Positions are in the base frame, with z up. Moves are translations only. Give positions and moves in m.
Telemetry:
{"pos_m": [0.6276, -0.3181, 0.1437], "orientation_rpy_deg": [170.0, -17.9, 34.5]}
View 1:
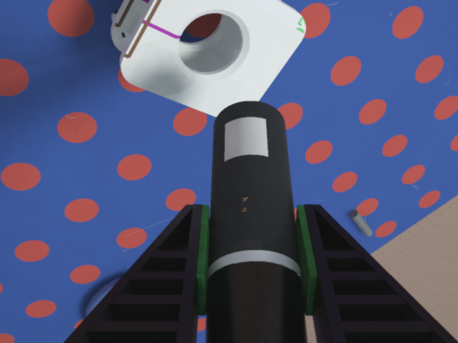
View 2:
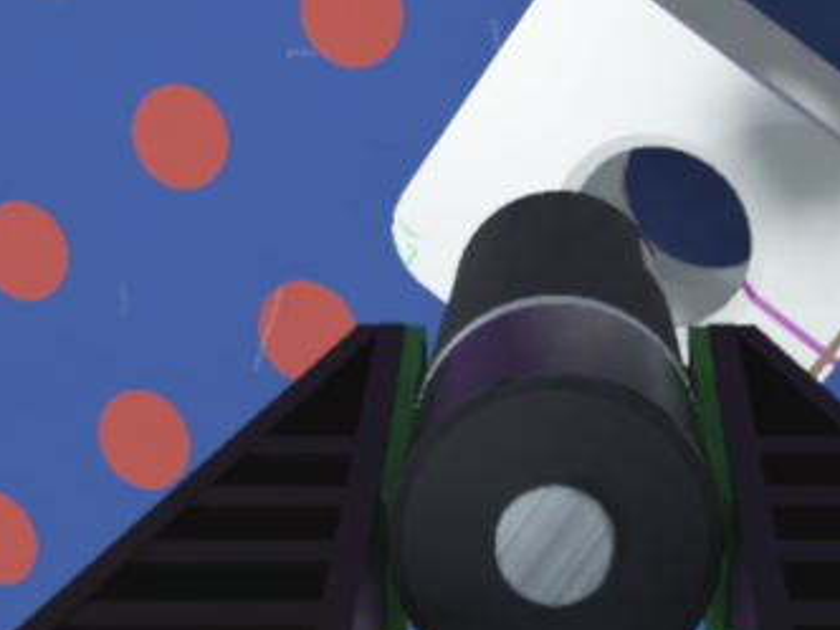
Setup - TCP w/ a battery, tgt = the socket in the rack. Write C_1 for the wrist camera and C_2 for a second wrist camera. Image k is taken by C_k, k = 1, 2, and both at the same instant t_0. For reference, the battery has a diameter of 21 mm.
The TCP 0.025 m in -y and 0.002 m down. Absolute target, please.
[0.6276, -0.3431, 0.1417]

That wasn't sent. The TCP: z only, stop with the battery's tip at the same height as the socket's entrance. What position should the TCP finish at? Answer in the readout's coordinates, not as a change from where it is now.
[0.6276, -0.3181, 0.1051]
